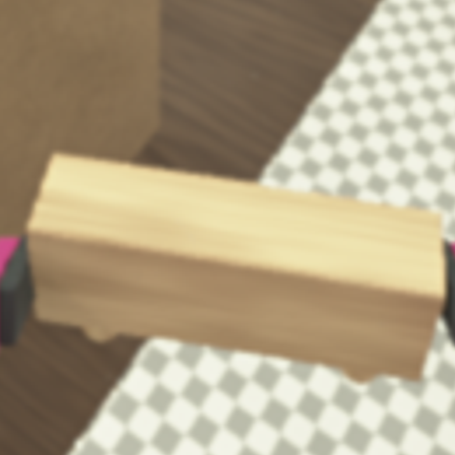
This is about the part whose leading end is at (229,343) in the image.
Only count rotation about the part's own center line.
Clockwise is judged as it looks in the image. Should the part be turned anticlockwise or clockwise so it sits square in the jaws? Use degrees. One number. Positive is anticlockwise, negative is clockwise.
8

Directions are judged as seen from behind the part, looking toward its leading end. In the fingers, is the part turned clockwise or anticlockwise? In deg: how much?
8 deg clockwise

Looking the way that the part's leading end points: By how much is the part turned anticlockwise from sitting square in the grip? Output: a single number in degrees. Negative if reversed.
-8

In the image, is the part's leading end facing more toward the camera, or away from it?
Away

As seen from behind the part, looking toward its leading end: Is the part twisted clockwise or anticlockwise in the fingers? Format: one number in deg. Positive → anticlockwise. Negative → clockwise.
-8
